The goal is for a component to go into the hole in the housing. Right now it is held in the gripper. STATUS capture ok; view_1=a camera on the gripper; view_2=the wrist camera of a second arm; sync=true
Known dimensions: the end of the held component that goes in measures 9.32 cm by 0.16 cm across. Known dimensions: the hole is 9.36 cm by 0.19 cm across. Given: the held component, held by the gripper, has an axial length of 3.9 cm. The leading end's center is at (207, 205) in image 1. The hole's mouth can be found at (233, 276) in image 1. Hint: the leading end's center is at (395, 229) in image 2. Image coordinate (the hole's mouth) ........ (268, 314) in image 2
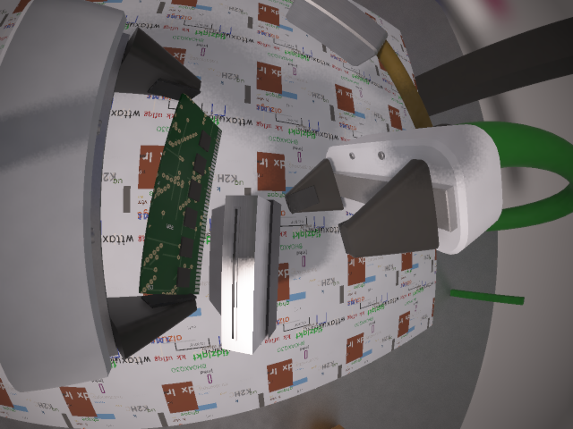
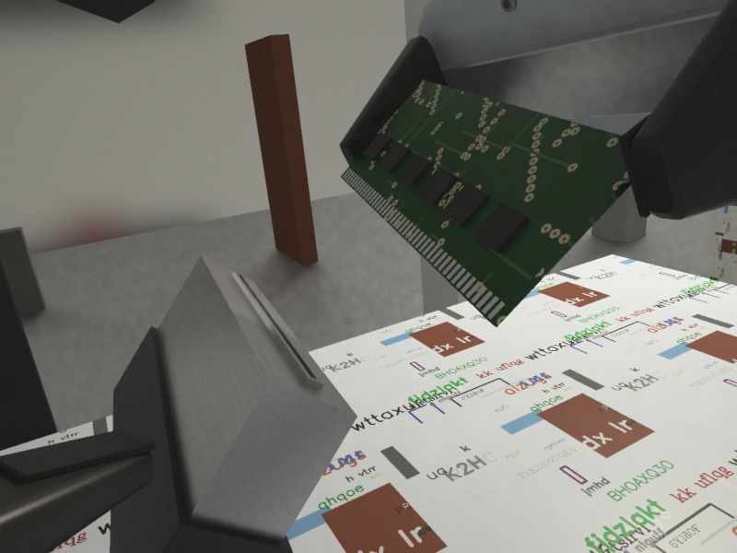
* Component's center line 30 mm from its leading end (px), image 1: (170, 185)
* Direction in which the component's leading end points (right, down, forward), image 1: [0.30, 0.26, 0.92]
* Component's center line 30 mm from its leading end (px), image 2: (479, 133)
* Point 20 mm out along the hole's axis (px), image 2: (300, 259)
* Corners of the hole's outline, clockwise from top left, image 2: (238, 275), (242, 277), (315, 376), (308, 373)
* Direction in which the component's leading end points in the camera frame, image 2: [-0.66, 0.74, 0.12]
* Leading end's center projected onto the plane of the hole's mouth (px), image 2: (309, 372)
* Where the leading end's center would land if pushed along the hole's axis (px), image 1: (236, 212)

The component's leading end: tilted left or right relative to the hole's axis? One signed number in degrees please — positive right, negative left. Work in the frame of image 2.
-10

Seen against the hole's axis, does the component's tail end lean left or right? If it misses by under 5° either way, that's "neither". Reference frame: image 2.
Right

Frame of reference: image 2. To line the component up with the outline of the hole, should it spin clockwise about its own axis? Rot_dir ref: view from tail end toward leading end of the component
Yes

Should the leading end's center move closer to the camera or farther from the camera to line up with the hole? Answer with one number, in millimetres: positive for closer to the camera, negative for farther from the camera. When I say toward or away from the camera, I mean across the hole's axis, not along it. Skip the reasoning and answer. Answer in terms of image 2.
-39.8

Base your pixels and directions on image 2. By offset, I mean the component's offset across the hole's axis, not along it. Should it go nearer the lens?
No

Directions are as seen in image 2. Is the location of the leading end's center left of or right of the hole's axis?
Right

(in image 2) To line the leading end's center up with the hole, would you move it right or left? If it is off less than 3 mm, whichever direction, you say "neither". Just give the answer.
Left

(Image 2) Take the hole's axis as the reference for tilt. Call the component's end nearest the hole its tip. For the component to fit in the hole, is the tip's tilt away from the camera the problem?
Yes

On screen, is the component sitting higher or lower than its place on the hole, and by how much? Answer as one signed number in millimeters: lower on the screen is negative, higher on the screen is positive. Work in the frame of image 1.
+43.3 mm

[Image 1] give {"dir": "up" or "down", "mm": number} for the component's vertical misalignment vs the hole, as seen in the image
{"dir": "up", "mm": 43.3}
